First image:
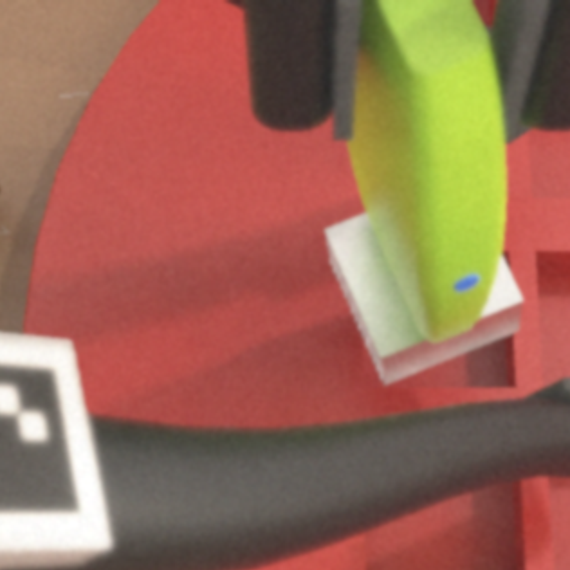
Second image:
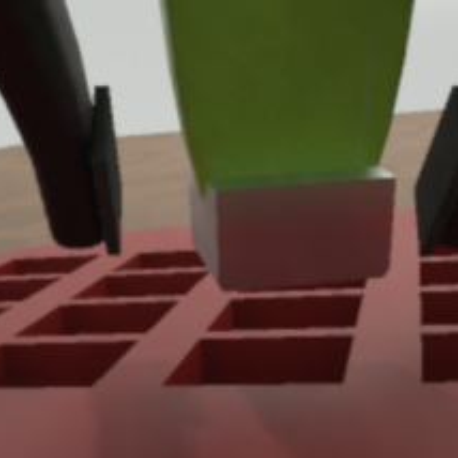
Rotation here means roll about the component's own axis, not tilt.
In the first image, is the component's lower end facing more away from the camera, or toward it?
away
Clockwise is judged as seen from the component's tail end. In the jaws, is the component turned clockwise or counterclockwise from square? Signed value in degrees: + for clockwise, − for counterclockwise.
-21.4
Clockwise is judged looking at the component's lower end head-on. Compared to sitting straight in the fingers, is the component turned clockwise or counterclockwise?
clockwise
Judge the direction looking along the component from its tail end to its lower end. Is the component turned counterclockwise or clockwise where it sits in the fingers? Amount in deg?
counterclockwise, 21.4 degrees
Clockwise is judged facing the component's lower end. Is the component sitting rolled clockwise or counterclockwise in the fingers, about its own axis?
clockwise
